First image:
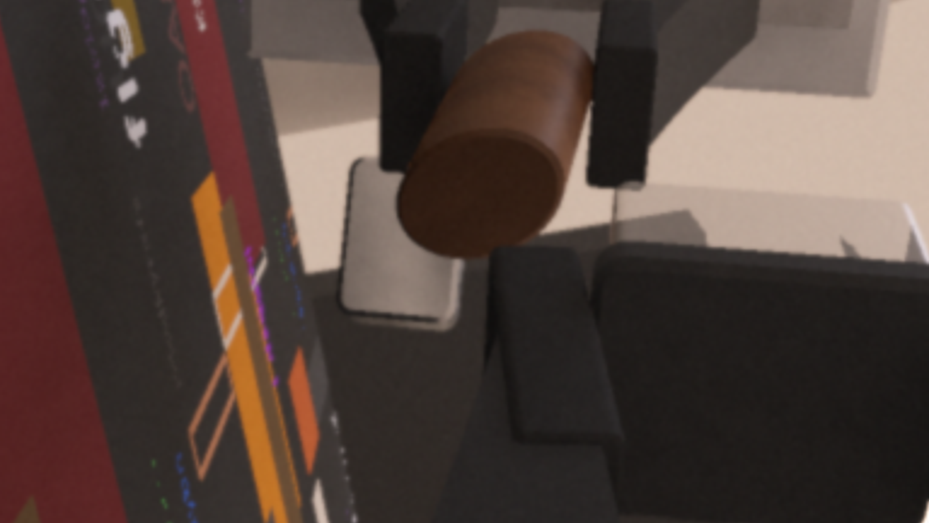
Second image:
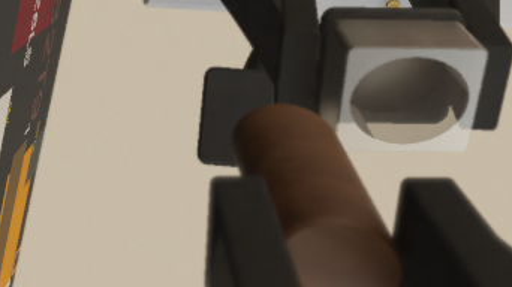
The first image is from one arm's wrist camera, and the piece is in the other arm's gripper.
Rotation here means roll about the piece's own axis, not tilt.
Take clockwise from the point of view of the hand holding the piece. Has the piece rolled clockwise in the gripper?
Yes
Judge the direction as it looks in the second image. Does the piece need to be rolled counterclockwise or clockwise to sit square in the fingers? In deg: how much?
30° counterclockwise
